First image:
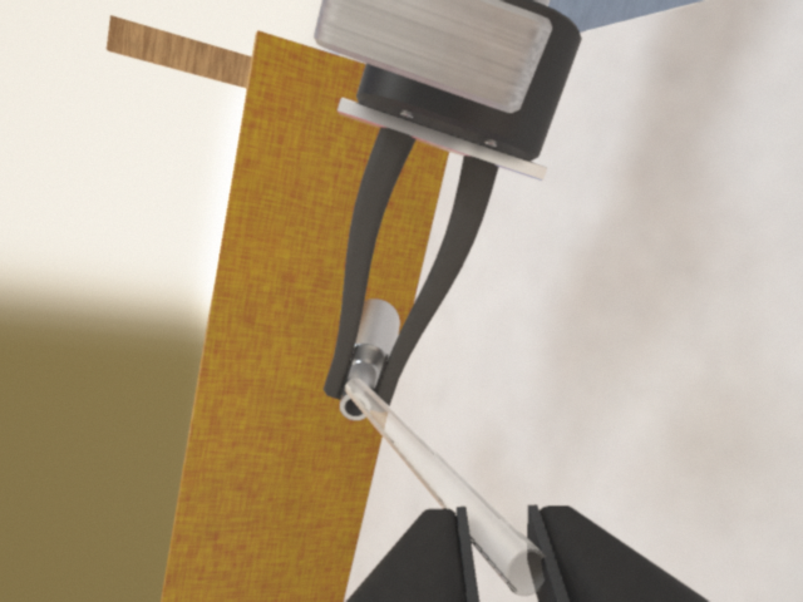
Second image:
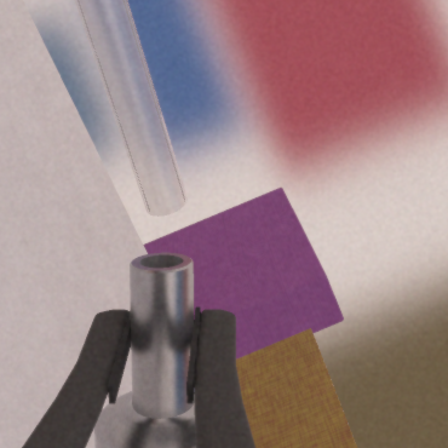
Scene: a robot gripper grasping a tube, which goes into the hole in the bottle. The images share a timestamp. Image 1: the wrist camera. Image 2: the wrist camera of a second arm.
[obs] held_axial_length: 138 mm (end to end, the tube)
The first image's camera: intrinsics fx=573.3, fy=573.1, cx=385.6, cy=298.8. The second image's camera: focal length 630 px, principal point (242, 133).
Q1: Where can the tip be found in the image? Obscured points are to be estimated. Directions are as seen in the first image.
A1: (355, 387)
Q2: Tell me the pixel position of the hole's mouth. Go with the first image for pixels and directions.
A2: (355, 407)
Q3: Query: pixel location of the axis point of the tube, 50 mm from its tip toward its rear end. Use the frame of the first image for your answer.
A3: (387, 422)
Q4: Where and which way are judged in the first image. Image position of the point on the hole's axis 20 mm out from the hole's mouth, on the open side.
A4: (349, 432)
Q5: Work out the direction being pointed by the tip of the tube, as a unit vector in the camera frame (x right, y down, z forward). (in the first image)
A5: [-0.25, -0.06, 0.97]
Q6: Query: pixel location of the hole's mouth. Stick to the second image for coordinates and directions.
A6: (161, 261)
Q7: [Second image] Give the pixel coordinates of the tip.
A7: (167, 203)
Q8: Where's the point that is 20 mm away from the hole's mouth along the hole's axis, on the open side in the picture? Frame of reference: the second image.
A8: (160, 167)
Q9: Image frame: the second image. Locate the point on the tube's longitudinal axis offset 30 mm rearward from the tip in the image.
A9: (116, 47)
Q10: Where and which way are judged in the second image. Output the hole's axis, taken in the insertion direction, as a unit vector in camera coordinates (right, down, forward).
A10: [0.00, 0.99, 0.10]
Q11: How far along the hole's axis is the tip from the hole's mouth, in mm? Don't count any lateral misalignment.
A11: 16.1 mm
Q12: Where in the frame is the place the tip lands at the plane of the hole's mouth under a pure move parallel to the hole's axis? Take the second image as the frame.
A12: (168, 290)
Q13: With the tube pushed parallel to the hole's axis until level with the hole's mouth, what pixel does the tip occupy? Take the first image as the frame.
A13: (359, 369)
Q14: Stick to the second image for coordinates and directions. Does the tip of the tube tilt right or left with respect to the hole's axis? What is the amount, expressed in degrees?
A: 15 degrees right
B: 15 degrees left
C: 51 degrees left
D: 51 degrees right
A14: A
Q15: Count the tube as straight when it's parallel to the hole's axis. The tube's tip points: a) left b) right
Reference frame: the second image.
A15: b
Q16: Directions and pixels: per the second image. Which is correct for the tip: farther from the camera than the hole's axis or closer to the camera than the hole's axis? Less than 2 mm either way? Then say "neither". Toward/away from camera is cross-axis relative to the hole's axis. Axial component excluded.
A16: Closer
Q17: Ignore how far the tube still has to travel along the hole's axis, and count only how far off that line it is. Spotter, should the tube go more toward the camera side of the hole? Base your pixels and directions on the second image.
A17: No
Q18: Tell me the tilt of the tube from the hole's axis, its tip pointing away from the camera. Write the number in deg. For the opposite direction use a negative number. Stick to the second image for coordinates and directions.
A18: 19
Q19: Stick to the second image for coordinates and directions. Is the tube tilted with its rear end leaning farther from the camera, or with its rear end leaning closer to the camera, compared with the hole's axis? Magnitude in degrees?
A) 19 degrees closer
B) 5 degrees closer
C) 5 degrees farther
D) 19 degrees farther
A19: A
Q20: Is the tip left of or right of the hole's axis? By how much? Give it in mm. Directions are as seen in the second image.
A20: Right, 1.2 mm
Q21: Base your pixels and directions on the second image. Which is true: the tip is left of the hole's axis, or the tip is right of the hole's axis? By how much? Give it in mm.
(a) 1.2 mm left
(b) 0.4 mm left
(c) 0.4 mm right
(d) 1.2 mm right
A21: d
